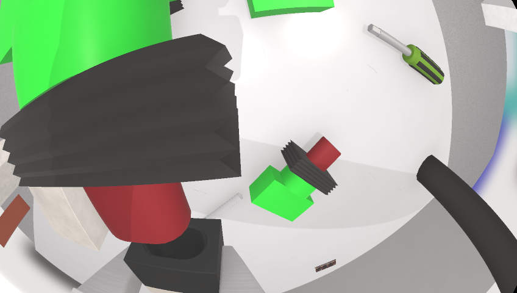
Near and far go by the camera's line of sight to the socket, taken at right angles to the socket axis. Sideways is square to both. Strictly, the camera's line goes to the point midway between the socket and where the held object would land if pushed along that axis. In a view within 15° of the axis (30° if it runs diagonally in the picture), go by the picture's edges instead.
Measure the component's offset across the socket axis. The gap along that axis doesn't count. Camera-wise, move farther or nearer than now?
Farther

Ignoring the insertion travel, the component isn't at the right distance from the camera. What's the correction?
Move it farther from the camera.

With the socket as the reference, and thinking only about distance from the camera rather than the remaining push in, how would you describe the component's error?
Closer to the camera than the target

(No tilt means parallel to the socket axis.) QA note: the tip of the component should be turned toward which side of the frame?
Left

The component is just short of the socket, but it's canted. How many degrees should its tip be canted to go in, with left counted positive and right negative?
+6°

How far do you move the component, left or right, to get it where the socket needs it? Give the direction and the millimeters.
5.5 mm right

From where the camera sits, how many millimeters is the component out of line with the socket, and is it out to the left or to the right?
5.5 mm, to the left

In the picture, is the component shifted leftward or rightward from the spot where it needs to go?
It's shifted leftward.
